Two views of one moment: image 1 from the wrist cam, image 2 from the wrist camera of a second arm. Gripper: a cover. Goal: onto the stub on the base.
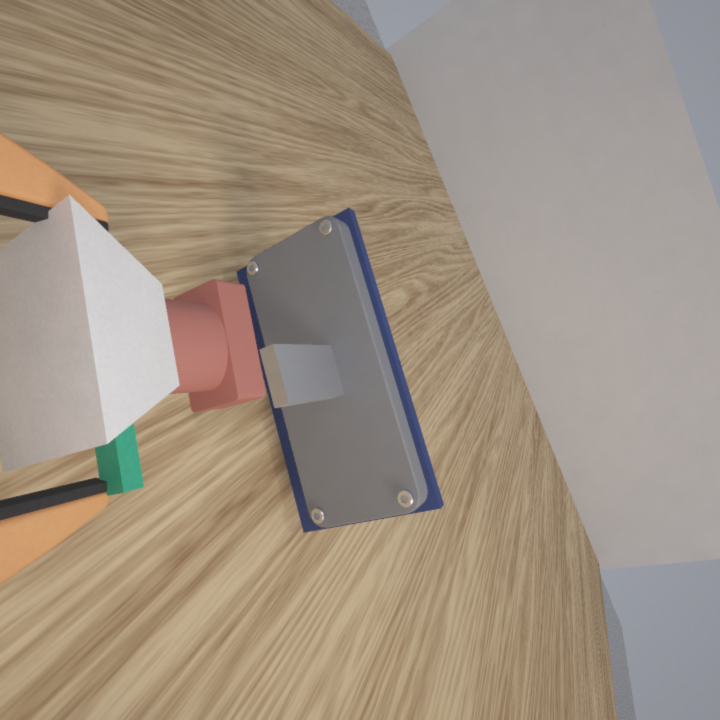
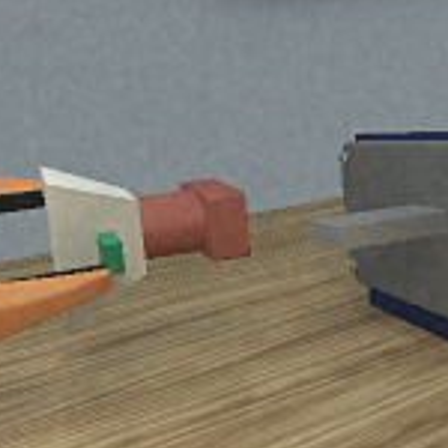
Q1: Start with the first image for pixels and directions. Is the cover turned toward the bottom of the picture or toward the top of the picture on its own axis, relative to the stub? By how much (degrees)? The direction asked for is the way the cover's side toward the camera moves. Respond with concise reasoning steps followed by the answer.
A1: Across its leading end, its midline runs from (222, 293) to (243, 402)
Matched to the stub, that would run from (220, 294) to (246, 401)
So it's rolled about 4° toward the bottom of the picture
So: down, 4 degrees
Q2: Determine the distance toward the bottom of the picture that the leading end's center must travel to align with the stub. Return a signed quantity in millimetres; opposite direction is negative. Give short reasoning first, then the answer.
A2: Leading end at (233, 347), stub at (273, 376)
Gap along the axis ≈ 23.1 mm
Pushed straight on, it lands at (287, 347)
Its miss has a component of 27.7 px toward the top of the picture
Scale that way ≈ 3.16 px/mm
Offset = 27.7 / 3.16 = 8.8 mm
So: 8.8
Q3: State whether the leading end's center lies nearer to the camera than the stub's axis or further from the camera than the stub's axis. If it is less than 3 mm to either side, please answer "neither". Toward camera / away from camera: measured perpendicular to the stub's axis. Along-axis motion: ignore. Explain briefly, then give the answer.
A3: The first image: leading end at (233, 347), stub at (273, 376)
The second image: leading end at (231, 214), stub at (322, 234)
Let g be the gap along the axis, d the offset away from the first image's camera, and s the offset downward in the first image
s ≈ -8.8 mm
In the first image it looks 10.2 mm out along the axis: 0.65 g + 0.76 d + 0.04 s = 10.2
In the second image it looks 23.4 mm out along the axis: 0.92 g + 0.17 d - 0.34 s = 23.4
Solving: g = 23.3 mm, d = -6.0 mm
So: nearer
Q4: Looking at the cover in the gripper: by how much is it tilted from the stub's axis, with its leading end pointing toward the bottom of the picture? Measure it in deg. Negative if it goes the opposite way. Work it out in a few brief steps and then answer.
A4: Leading end at (233, 347)
30 mm back along its center line: (126, 345)
If it were straight, that would be at (128, 345)
The difference has a component of 0.5 px toward the top of the picture
At about 4.74 px/mm, that's 0.5 / 4.74 = 0.1 mm
Its back end leans asin(0.1 / 30) = 0° that way
So: 0
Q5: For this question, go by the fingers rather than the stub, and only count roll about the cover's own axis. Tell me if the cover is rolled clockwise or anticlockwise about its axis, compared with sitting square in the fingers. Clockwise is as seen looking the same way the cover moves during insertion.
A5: anticlockwise
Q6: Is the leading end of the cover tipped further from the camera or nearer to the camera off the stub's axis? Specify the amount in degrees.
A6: nearer, 1 degree
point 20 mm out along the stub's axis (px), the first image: (227, 379)
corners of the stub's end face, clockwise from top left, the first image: (259, 349), (273, 343), (288, 403), (274, 408)
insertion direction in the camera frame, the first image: [0.48, -0.01, 0.88]
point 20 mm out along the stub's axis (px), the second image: (252, 245)
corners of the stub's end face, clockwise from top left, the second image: (307, 220), (336, 227), (338, 250), (309, 241)
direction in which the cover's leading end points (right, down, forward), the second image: [0.95, -0.14, 0.27]
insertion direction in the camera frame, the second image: [0.95, -0.13, 0.28]
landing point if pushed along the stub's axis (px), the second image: (310, 203)
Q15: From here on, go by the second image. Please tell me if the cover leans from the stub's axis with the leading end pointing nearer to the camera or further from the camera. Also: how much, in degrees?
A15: nearer, 1 degree
